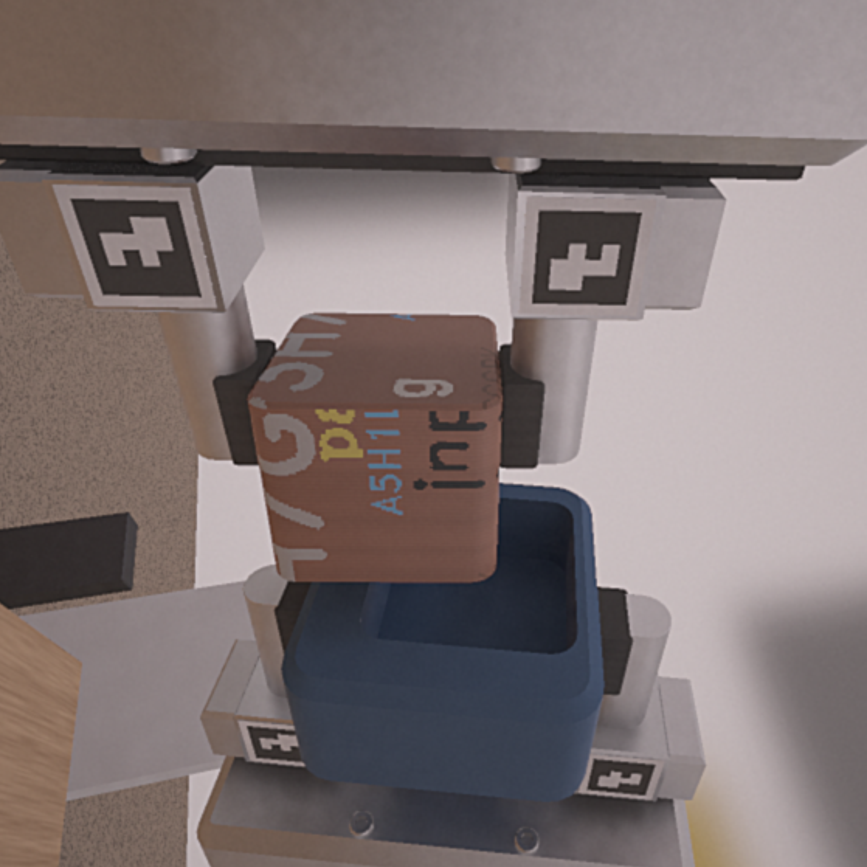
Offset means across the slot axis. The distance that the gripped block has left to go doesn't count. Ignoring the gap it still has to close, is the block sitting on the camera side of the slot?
No

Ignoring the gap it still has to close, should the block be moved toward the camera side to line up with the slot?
Yes

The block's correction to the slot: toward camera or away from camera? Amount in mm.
Toward camera, 4.0 mm.

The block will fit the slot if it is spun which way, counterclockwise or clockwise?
clockwise

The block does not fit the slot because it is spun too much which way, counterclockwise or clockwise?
counterclockwise

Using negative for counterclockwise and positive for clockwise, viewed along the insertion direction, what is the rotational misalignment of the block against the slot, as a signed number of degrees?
-5.7°

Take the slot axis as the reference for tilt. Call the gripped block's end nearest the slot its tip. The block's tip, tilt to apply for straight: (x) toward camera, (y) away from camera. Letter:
y

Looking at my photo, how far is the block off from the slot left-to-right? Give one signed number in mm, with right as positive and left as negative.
-14.3 mm

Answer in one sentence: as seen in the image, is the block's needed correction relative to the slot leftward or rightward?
Its needed correction is rightward.
